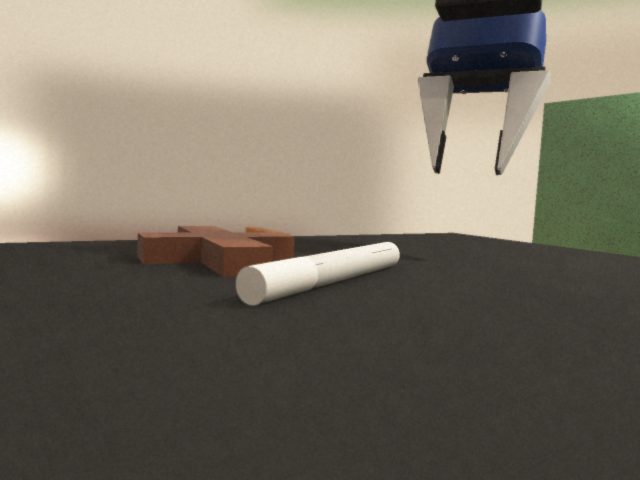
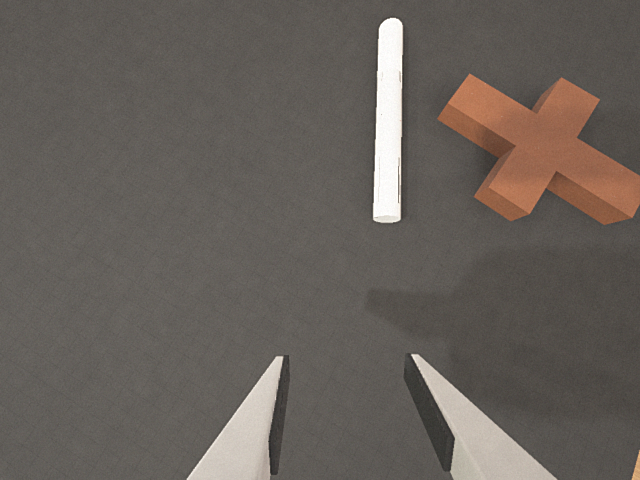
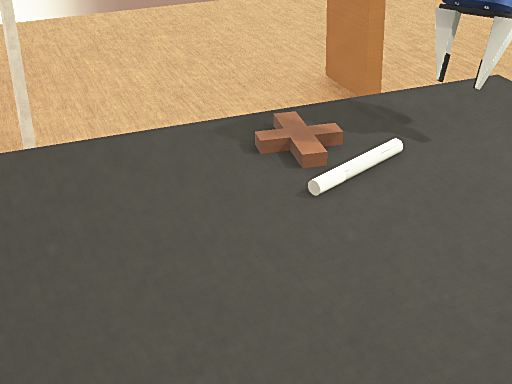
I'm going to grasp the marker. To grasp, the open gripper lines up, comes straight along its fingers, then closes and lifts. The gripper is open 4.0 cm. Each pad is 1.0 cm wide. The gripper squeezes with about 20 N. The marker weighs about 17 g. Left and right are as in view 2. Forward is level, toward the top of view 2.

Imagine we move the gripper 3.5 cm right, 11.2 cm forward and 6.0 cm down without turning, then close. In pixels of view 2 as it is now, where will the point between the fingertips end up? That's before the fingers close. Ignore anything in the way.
[387, 156]

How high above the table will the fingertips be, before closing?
0.5 cm

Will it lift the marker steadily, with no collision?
Yes
